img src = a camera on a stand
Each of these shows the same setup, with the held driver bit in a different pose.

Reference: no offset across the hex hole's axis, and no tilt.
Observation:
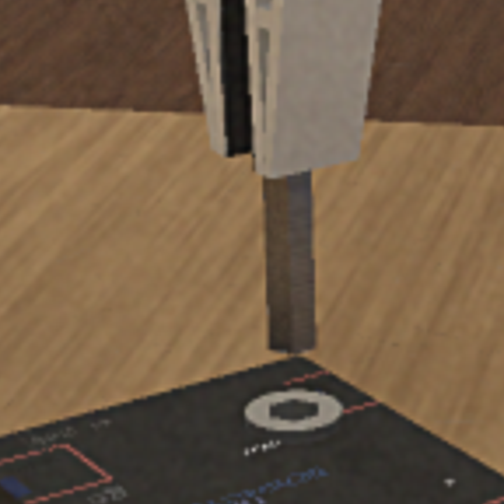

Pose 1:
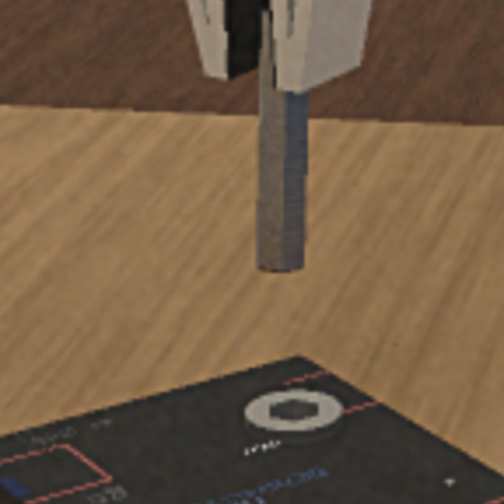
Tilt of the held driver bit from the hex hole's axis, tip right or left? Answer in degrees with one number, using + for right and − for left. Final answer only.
-3
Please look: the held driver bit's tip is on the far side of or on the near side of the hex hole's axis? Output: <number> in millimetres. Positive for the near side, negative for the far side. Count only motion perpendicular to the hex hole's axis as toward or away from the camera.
-2
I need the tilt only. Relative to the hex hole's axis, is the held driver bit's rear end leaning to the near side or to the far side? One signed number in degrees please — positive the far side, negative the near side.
4
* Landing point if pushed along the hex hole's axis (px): (283, 405)
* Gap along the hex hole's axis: 23 mm

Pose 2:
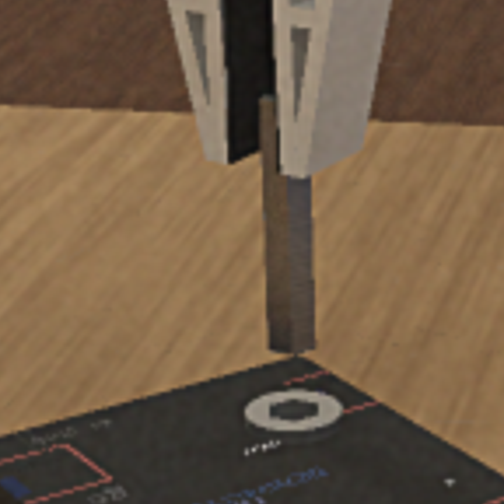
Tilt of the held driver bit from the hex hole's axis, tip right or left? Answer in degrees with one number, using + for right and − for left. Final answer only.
0
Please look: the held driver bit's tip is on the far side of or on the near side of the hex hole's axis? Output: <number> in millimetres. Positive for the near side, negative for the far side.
0
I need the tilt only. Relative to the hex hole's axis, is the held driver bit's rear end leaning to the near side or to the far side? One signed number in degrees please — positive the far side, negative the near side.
0
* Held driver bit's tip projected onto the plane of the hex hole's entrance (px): (293, 410)
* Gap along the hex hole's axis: 11 mm

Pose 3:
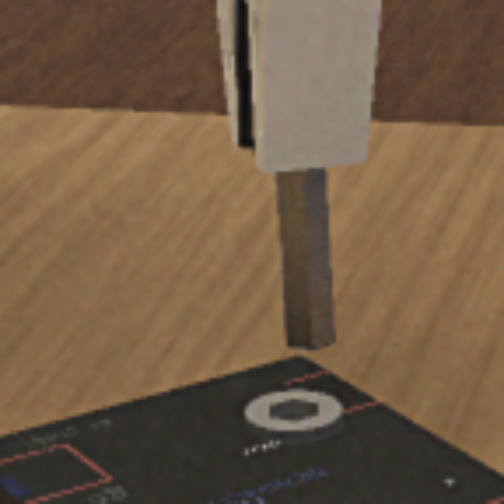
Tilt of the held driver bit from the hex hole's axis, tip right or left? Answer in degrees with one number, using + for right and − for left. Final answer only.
2
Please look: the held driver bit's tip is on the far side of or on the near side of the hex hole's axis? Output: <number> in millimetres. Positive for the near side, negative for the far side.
5
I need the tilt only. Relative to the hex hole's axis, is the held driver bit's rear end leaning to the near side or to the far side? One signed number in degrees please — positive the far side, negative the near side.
-3
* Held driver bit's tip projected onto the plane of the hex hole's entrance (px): (312, 422)
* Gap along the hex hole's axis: 14 mm

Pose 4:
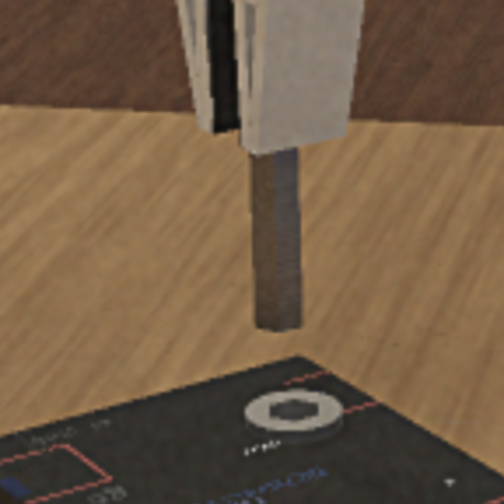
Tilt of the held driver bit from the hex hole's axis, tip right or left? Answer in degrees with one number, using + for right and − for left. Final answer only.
0
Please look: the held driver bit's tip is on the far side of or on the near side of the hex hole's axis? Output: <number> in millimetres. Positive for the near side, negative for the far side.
1
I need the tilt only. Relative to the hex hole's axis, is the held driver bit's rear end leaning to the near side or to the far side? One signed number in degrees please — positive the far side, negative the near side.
0
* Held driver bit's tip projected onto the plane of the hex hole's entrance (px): (281, 413)
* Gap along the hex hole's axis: 15 mm
